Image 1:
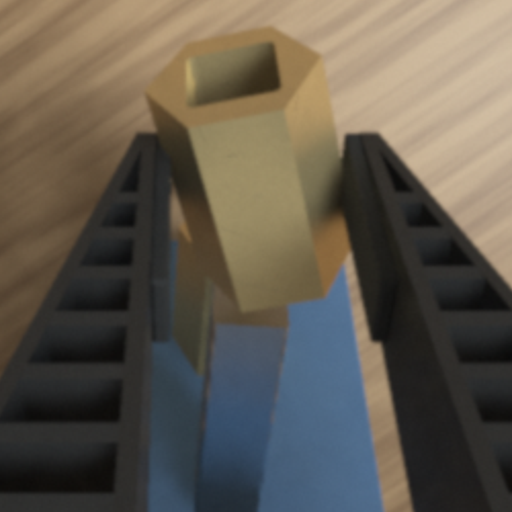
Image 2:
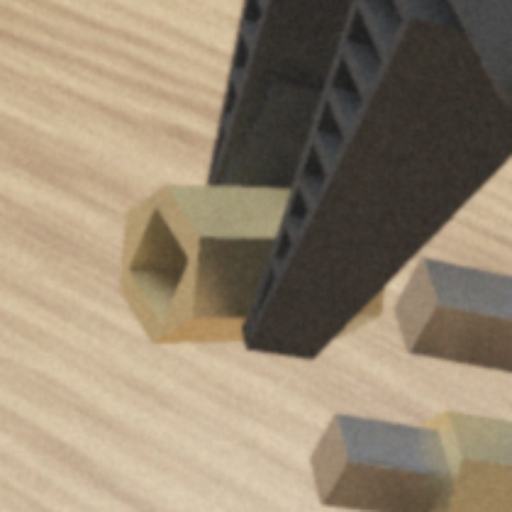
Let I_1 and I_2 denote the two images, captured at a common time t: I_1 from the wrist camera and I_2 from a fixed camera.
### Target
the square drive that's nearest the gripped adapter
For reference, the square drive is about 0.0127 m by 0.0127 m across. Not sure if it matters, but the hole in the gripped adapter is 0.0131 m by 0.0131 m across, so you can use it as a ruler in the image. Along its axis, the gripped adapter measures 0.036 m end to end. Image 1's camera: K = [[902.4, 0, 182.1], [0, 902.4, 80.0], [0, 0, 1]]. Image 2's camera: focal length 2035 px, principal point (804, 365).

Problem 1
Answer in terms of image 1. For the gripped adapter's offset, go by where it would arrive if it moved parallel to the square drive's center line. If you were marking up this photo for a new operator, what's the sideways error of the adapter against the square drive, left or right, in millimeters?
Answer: Right, 3.4 mm
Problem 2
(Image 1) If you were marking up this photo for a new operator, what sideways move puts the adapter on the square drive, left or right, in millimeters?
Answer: Left, 3.4 mm
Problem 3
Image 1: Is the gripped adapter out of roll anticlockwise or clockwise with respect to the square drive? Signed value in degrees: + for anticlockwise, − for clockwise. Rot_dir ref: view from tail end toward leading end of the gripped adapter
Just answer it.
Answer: 2
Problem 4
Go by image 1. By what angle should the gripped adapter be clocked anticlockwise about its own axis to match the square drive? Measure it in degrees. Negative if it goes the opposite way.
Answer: -2
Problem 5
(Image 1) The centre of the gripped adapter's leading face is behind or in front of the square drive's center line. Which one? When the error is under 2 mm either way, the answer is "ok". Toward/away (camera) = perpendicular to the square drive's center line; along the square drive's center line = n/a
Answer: in front
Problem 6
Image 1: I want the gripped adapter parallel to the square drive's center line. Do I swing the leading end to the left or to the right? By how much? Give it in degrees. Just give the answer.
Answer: 16° left
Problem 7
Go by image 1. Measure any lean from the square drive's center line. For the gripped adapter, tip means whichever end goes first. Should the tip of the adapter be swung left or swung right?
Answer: It should be swung left.
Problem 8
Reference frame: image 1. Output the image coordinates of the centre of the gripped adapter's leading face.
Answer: (277, 255)
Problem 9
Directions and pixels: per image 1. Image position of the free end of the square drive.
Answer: (250, 297)
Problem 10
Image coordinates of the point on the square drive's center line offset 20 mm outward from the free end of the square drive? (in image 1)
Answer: (262, 209)
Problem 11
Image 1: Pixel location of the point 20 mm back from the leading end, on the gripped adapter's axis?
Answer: (253, 159)
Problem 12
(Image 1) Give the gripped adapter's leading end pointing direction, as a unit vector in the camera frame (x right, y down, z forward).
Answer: [0.23, 0.82, 0.53]
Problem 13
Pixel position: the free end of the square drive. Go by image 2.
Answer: (415, 304)
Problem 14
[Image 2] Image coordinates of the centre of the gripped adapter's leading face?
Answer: (348, 265)
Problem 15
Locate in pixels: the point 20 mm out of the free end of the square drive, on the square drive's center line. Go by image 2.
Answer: (306, 282)
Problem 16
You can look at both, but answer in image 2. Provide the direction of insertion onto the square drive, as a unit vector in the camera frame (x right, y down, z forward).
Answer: [0.80, 0.17, 0.58]
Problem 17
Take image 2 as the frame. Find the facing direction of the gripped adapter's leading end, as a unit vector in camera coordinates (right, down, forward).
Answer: [0.67, -0.03, 0.74]
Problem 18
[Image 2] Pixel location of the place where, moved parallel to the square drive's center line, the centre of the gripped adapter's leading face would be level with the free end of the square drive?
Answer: (418, 280)
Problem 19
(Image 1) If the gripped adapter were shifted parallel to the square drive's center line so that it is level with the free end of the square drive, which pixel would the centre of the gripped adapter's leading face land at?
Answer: (268, 311)
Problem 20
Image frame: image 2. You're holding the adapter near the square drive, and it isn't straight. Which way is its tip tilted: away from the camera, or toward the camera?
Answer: away
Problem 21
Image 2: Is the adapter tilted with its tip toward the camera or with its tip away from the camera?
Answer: It's tilted 13° with its tip away from the camera.
